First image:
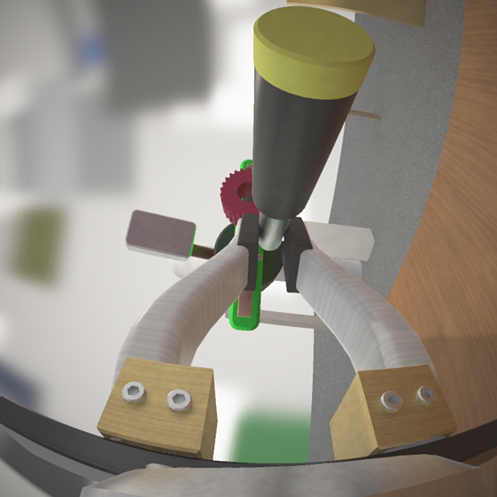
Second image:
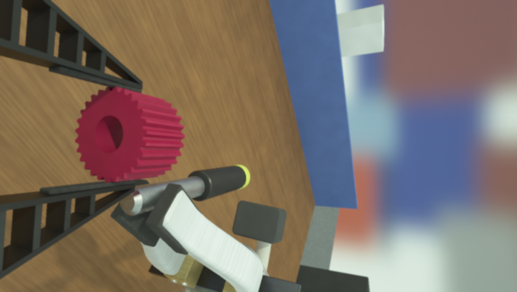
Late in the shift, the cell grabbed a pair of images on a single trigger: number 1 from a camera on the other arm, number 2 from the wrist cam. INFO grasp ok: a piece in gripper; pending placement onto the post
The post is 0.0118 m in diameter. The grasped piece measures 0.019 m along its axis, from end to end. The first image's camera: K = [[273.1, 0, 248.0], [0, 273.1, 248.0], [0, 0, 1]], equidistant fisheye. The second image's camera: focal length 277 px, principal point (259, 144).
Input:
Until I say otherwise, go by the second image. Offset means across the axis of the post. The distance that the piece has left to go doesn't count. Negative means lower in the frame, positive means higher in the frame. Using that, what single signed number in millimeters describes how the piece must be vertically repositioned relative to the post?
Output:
-24.4 mm
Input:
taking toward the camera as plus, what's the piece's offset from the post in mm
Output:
+16.6 mm
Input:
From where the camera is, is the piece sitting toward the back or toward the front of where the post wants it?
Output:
front
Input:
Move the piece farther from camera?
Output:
Yes
